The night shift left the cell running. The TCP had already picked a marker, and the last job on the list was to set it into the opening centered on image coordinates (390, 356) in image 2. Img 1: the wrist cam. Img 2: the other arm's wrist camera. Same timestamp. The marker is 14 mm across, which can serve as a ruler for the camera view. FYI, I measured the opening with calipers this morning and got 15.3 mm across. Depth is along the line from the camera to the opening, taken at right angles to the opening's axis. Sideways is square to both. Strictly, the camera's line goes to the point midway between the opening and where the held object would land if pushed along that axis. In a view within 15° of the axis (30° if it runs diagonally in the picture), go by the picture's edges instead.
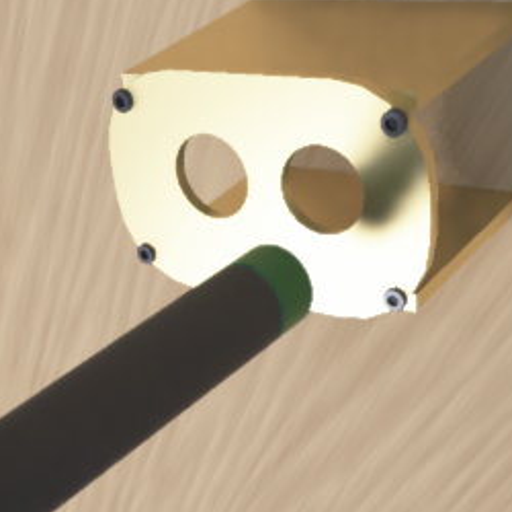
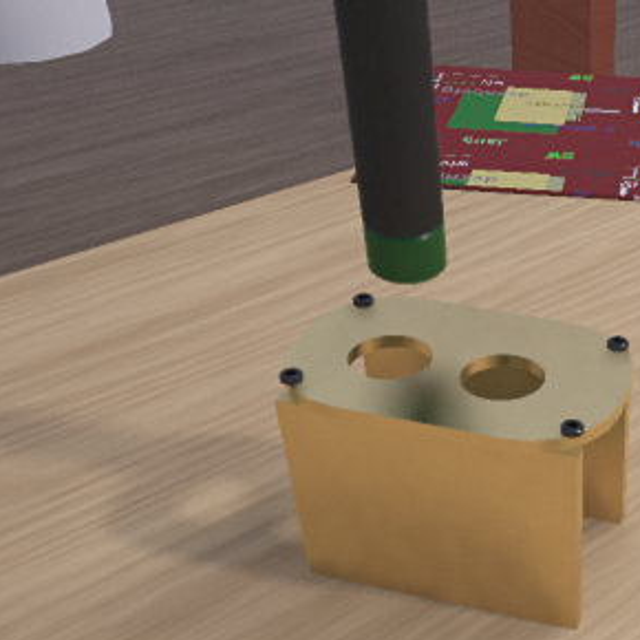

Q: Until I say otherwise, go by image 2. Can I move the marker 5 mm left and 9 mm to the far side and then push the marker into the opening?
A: No. That move goes the wrong way. Swing the marker's tail end 3° to the far side, pivoting on its leading end. Move the marker 5 mm left and 9 mm to the near side. Then guide it straight in.
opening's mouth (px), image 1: [321, 190]
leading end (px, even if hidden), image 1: [279, 282]
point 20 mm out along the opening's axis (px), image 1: [252, 245]
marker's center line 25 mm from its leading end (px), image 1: [184, 351]
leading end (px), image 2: [408, 267]
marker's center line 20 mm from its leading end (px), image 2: [397, 161]
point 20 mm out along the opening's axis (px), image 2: [377, 254]
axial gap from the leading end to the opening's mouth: 13 mm
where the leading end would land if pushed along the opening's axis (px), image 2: [414, 331]
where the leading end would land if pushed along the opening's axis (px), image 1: [321, 247]
